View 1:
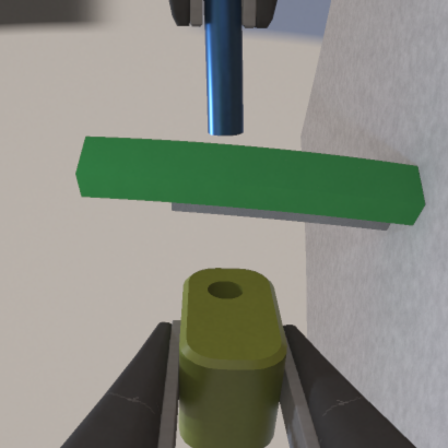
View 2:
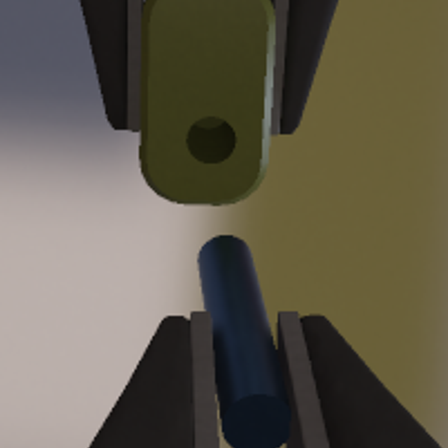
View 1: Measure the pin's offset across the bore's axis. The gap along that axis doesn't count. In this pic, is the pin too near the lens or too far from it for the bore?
Too far
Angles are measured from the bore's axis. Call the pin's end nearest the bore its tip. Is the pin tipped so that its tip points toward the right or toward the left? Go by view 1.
Its tip points toward the right.
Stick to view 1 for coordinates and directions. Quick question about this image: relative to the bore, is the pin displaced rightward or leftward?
It's displaced leftward.
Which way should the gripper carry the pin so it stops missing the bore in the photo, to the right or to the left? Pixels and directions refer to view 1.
It should carry it to the right.
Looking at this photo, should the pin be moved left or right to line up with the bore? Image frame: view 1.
It should be moved right.
